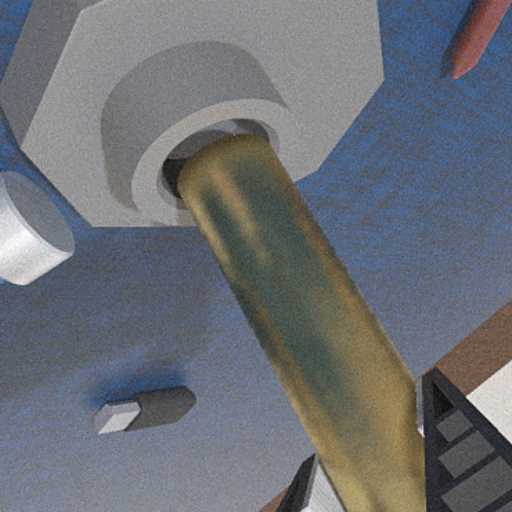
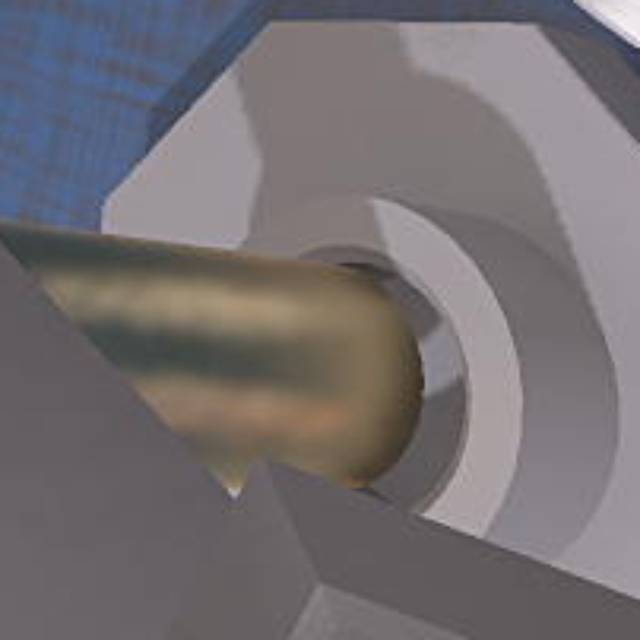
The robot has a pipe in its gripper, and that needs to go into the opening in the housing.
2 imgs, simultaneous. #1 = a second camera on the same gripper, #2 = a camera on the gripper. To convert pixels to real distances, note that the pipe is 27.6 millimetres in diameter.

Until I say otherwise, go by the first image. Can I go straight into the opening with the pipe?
Not yet. Move the pipe 2.6 mm towards the camera. Then push it straight in.
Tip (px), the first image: [226, 170]
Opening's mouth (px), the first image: [220, 166]
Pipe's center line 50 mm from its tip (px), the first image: [311, 319]
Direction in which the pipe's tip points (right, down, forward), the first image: [-0.50, -0.77, 0.38]
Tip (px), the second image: [326, 375]
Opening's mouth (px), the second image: [343, 387]
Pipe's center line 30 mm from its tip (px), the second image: [168, 364]
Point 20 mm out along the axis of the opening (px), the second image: [240, 381]
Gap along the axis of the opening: 0.3 mm
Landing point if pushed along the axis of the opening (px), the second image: [327, 375]
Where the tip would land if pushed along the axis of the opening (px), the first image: [226, 169]
